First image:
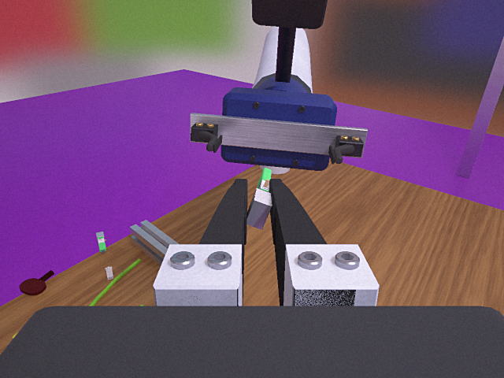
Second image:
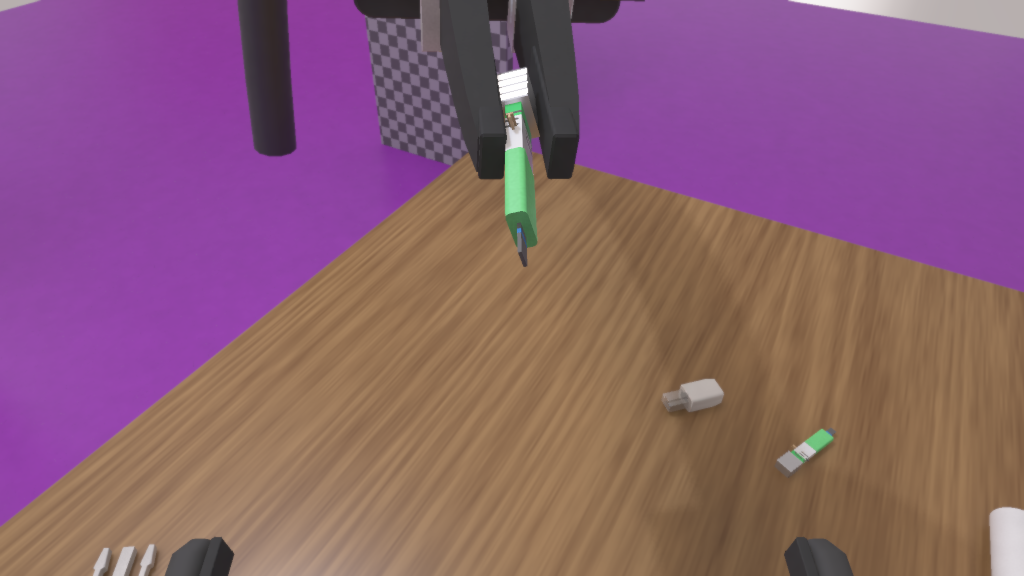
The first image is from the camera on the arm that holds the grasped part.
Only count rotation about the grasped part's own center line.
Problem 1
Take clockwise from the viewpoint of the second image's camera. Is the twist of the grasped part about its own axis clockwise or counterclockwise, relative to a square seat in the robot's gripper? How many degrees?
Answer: Counterclockwise, 20°
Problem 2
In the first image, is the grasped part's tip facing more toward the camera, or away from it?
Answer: Away
